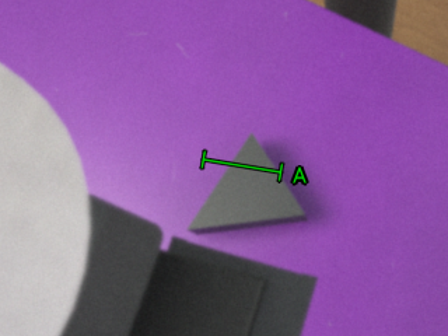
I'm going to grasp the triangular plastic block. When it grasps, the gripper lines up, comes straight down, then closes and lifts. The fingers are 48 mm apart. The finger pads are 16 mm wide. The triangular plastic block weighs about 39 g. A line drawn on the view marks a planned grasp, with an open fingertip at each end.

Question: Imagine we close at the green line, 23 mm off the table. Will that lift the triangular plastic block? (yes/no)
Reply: no
